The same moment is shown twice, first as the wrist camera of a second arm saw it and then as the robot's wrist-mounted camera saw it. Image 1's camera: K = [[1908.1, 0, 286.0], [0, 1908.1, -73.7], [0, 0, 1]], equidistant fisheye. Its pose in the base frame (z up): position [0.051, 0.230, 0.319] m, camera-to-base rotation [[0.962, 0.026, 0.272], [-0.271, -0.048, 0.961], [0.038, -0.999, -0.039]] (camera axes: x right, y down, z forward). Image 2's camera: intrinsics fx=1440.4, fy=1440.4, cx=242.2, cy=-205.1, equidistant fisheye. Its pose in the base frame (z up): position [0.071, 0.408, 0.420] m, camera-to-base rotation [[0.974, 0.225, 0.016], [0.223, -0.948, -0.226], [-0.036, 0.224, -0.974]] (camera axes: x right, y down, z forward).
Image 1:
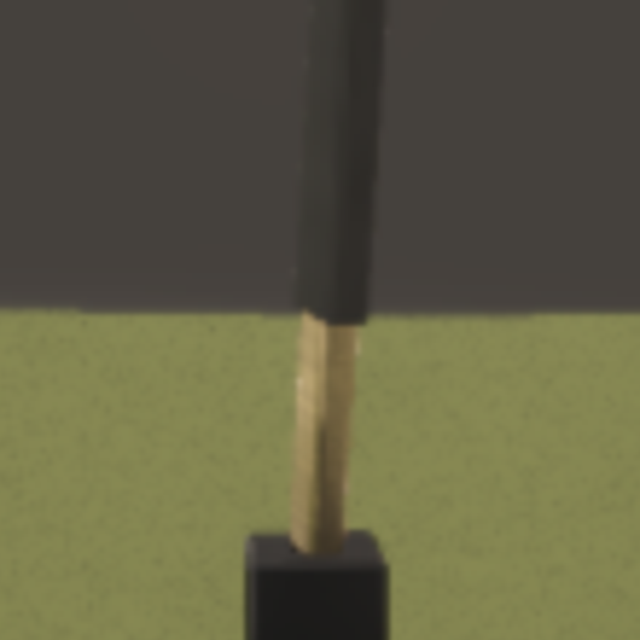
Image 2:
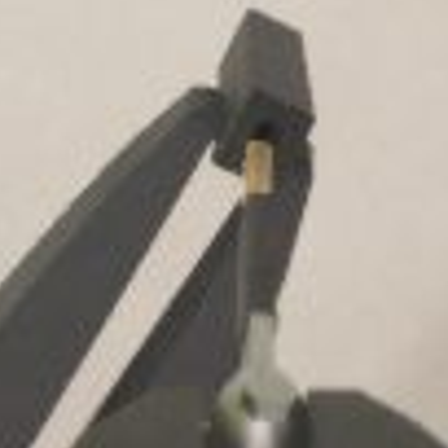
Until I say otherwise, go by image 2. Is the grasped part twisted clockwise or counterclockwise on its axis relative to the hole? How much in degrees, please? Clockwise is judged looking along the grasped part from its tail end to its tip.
Unclear from this view: probably between 3° counterclockwise and 32° counterclockwise. A closer look or another angle would help.
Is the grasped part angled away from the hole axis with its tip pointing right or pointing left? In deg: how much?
1° right
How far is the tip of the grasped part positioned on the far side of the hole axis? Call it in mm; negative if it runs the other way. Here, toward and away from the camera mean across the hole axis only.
1.6
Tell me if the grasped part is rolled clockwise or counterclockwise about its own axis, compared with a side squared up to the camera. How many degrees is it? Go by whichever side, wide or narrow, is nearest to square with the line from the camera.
Can't tell exactly from this view: probably between 32° clockwise and 2° clockwise. A closer look or another angle would help.
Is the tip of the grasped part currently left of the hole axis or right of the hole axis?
Left
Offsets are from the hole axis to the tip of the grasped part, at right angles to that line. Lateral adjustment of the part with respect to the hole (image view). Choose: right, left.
Right
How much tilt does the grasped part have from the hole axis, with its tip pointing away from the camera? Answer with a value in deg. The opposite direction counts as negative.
-8
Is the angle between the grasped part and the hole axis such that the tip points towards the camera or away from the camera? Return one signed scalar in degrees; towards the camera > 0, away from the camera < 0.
8
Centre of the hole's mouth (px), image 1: (314, 545)
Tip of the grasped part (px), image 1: (316, 545)
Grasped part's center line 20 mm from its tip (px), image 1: (335, 224)
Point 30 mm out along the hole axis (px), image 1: (312, 62)
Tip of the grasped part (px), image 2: (256, 156)
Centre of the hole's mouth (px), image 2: (263, 141)
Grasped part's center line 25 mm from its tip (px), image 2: (256, 271)
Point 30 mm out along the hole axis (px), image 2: (267, 243)
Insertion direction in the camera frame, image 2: [0.00, -0.08, 1.00]
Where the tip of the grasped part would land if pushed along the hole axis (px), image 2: (256, 155)
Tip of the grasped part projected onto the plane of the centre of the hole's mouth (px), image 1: (316, 552)
